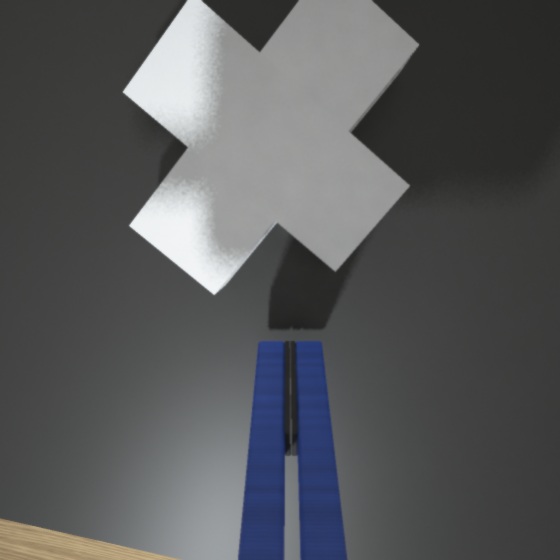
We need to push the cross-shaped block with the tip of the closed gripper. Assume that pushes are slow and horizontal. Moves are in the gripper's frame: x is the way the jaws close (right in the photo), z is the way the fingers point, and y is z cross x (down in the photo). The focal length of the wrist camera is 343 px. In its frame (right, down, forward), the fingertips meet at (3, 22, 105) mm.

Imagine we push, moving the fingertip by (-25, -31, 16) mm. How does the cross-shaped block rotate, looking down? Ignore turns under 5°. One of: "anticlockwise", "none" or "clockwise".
clockwise

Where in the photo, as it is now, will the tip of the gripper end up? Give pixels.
(204, 237)

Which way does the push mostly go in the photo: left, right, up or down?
up

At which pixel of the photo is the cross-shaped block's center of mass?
(269, 147)

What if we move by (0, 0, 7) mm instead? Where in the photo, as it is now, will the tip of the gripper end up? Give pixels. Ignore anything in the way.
(289, 335)
